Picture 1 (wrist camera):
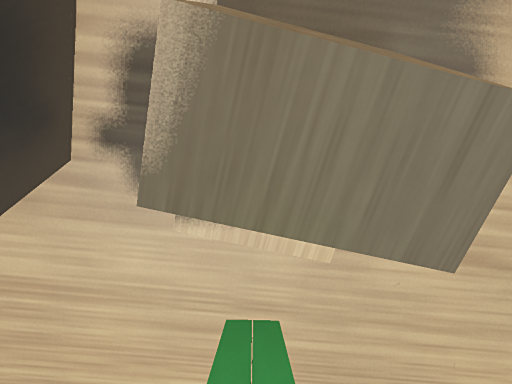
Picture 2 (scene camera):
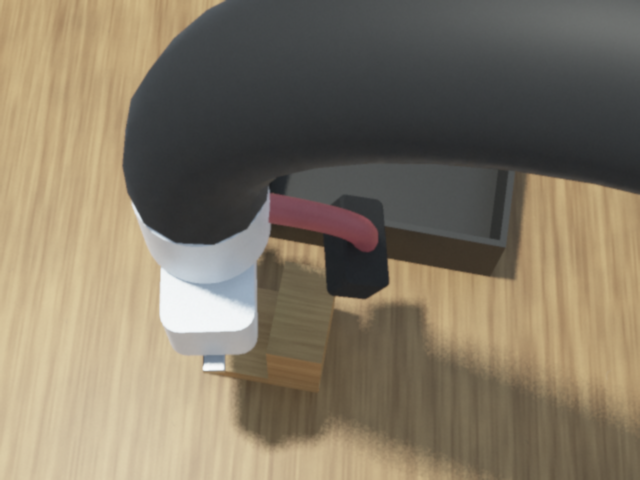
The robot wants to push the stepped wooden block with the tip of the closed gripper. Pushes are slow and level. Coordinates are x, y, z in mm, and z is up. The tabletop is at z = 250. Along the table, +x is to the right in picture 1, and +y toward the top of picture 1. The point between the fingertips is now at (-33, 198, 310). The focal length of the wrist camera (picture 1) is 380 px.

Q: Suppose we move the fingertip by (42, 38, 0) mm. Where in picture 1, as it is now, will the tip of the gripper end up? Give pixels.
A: (476, 181)

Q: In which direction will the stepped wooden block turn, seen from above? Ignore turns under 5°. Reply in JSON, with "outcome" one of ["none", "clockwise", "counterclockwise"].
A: {"outcome": "counterclockwise"}

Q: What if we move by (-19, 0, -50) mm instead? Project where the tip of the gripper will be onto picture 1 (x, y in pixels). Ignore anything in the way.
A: (201, 221)

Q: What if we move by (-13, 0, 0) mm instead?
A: (195, 329)

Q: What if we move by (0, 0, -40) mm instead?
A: (254, 236)

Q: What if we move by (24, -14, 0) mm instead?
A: (352, 372)
